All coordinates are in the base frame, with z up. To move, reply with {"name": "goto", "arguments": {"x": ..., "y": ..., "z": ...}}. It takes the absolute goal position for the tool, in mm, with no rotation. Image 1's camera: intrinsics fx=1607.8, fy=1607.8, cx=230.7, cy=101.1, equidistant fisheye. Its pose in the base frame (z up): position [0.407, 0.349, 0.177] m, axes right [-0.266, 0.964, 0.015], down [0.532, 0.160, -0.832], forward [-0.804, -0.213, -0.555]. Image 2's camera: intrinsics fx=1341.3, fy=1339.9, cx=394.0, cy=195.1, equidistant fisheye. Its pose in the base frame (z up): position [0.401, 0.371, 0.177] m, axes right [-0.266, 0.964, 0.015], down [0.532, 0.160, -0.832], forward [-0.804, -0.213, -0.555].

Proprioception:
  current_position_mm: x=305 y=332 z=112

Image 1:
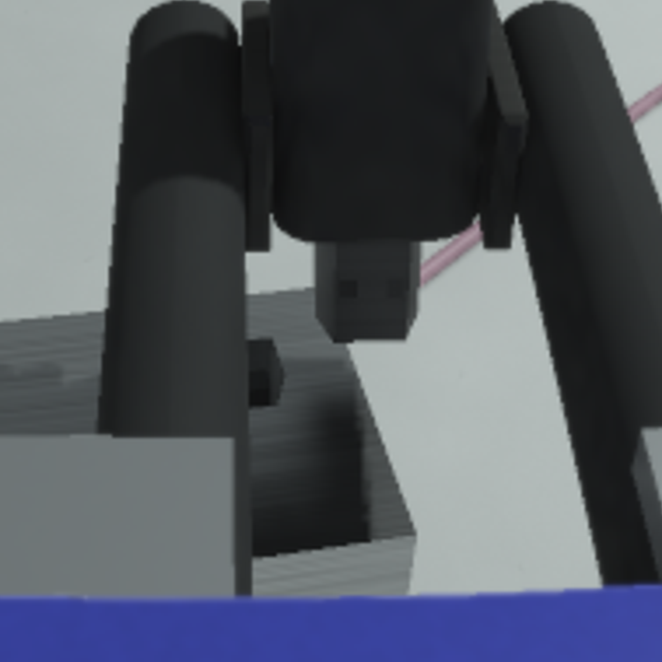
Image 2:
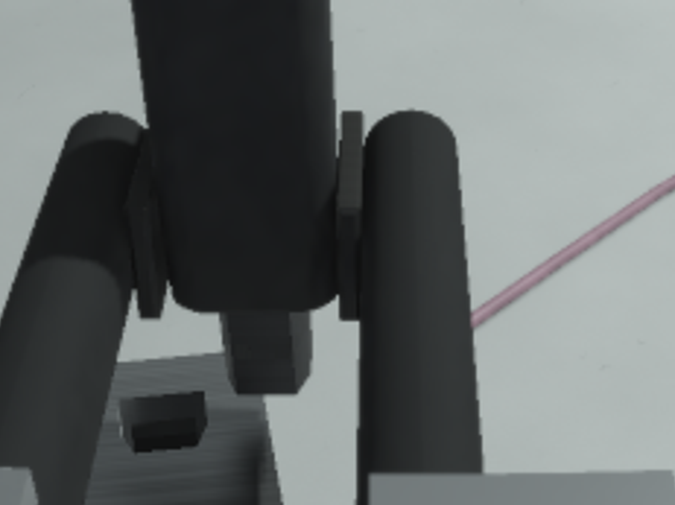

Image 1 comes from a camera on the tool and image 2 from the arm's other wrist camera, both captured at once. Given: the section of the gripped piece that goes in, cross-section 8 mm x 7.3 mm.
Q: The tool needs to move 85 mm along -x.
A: {"name": "goto", "arguments": {"x": 220, "y": 332, "z": 112}}

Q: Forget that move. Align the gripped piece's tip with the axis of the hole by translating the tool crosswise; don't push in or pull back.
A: {"name": "goto", "arguments": {"x": 309, "y": 322, "z": 112}}
